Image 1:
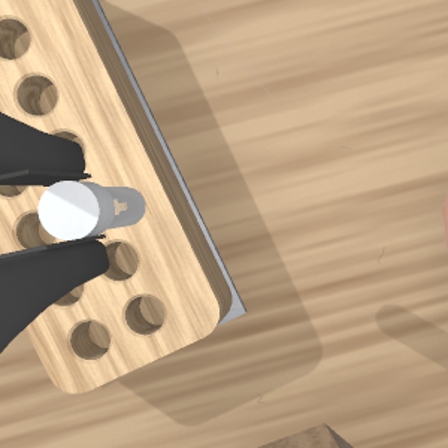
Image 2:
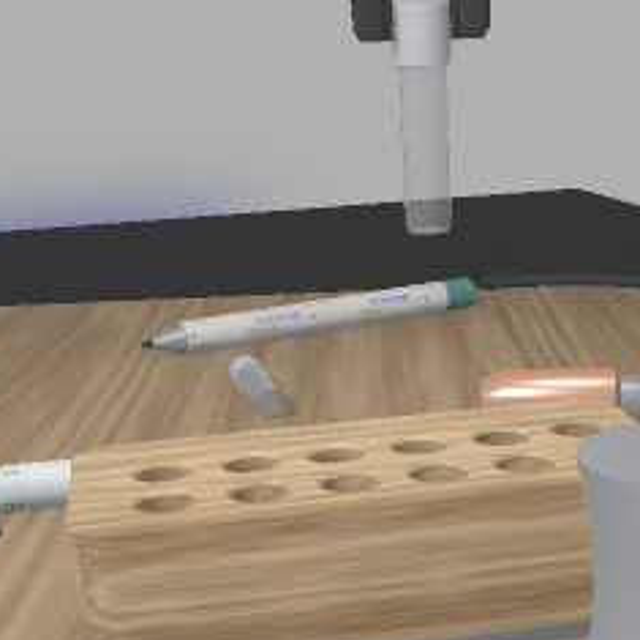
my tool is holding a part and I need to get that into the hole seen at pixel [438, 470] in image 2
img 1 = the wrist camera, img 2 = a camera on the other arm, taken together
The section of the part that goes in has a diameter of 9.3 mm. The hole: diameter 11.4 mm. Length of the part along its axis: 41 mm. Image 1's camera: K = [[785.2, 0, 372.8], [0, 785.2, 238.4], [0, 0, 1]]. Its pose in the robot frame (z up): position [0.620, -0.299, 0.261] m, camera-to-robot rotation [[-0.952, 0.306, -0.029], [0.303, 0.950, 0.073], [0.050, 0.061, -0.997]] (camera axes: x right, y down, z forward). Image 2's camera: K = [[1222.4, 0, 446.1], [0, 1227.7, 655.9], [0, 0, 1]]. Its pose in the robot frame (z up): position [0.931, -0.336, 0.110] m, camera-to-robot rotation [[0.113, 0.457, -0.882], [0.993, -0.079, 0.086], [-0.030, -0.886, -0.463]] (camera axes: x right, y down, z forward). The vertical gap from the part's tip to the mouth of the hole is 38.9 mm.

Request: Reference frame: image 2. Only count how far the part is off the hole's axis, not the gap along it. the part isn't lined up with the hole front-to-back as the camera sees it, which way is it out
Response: back, away from the camera
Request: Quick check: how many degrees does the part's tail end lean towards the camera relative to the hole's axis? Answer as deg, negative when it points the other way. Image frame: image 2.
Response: 0
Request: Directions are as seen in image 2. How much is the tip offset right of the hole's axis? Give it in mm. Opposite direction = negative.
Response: 0
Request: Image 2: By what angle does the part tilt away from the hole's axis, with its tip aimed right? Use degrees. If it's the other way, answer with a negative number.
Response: 0
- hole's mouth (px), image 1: x=35, y=232
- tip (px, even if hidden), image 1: x=127, y=206
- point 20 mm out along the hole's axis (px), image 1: x=6, y=236
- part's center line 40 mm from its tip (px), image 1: x=71, y=210
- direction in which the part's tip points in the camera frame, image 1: [-0.05, -0.06, 1.00]
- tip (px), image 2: x=428, y=230
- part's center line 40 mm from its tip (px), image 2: x=420, y=10
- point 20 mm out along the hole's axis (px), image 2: x=435, y=368
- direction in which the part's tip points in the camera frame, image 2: [0.03, 0.89, 0.46]
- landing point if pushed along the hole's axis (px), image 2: x=435, y=415
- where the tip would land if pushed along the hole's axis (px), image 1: x=162, y=203
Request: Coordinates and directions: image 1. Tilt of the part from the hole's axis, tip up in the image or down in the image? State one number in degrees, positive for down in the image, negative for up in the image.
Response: 0
